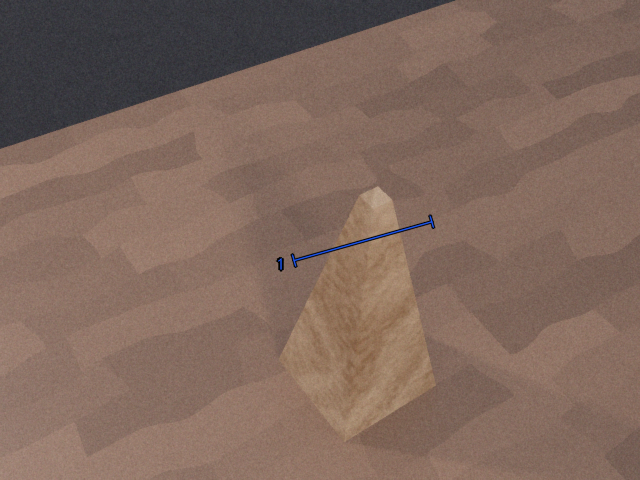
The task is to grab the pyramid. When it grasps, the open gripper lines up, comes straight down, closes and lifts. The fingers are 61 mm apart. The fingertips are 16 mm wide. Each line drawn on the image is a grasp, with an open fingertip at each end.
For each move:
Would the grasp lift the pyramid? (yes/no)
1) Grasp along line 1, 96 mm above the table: yes
